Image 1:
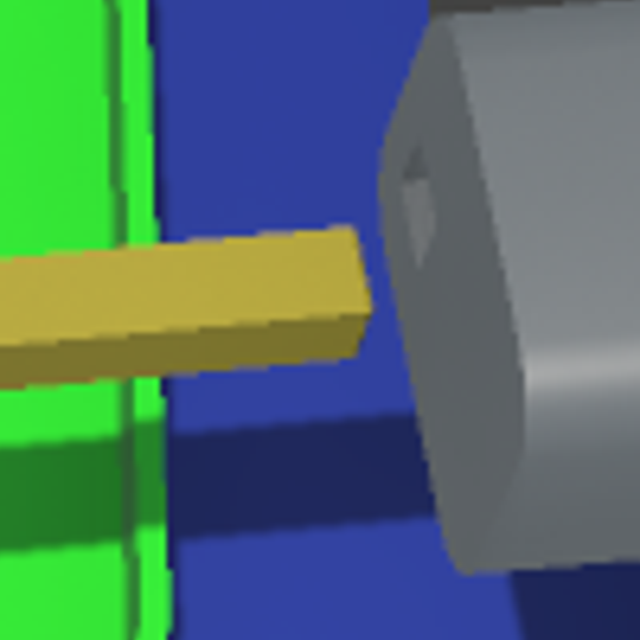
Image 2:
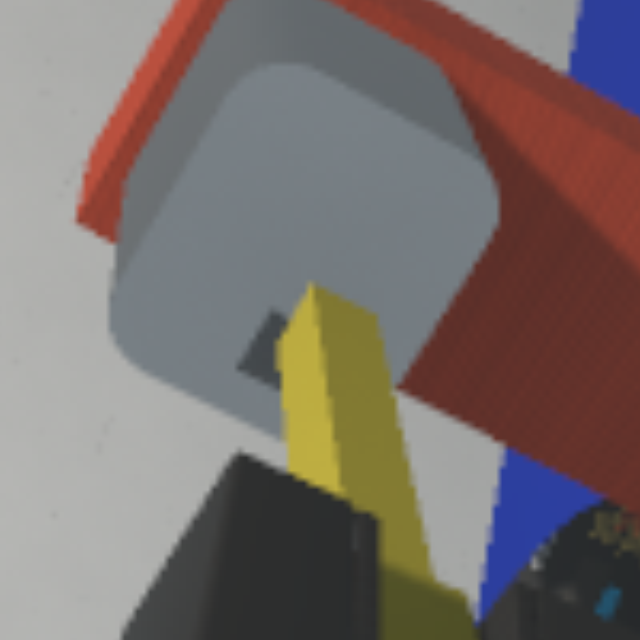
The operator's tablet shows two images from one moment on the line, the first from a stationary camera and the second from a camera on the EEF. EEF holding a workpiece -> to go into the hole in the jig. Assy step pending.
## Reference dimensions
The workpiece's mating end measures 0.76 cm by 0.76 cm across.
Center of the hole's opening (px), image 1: [418, 203]
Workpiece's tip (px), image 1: [358, 292]
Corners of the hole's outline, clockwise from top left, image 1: [418, 135], [436, 224], [418, 270], [400, 182]
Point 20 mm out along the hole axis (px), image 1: [164, 226]
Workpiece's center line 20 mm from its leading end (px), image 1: [103, 315]
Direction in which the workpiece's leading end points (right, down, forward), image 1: [1.00, -0.09, 0.04]
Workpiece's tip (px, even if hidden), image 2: [326, 327]
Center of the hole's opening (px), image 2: [285, 355]
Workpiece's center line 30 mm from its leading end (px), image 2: [345, 451]
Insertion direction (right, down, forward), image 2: [-0.08, -0.34, 0.94]
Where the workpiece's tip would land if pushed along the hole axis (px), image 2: [323, 307]
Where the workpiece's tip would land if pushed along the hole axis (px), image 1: [432, 285]
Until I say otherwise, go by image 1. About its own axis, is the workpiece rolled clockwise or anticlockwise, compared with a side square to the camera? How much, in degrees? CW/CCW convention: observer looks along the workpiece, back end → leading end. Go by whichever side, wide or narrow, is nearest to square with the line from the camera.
Can't tell exactly from this view: somewhere between 15° anticlockwise and 47° anticlockwise. I'd look again from closer, or from another side.
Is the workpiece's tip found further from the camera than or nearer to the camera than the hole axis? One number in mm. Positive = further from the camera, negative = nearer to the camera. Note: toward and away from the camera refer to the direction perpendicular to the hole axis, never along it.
-2.2
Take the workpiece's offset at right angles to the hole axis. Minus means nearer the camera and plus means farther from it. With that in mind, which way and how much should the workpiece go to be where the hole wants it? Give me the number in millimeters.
+2.2 mm
